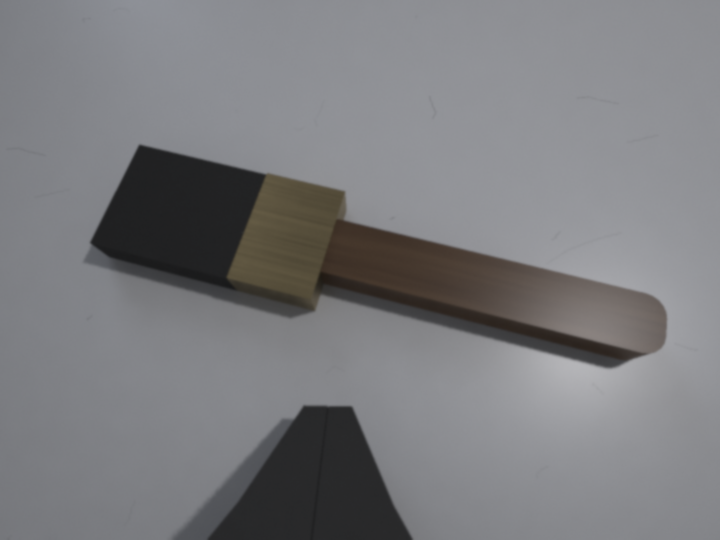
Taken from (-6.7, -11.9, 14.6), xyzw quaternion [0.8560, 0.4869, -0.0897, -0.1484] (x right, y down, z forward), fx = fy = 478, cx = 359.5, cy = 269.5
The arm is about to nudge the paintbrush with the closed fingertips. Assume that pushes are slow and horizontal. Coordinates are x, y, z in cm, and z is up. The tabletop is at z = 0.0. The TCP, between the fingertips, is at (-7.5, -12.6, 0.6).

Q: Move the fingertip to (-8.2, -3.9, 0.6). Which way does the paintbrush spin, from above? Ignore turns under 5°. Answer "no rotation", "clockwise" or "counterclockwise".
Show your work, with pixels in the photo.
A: The push goes from (328, 427) to (562, 259).
In the photo, it goes mostly right.
The center of mass is at (334, 252).
The push's line passes below the center of mass.
Pushing right, below the center of mass, turns it counterclockwise.
Answer: counterclockwise
